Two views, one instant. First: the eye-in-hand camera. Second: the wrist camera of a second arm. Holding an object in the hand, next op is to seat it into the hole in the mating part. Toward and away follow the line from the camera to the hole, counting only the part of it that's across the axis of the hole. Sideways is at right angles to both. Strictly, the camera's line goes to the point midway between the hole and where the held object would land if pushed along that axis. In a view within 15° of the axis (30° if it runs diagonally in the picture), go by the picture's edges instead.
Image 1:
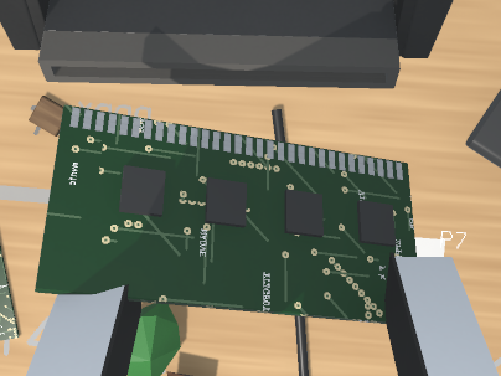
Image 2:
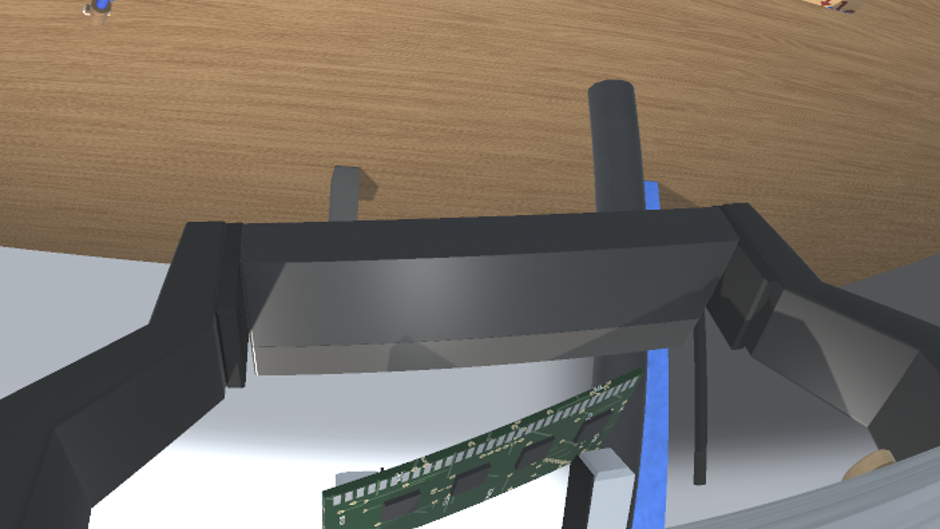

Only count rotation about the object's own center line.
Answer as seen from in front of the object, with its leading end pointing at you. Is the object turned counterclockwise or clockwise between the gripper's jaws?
Counterclockwise

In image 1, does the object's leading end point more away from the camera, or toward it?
Away

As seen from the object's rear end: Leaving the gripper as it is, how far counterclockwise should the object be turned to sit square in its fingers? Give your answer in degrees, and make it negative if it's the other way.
17.7
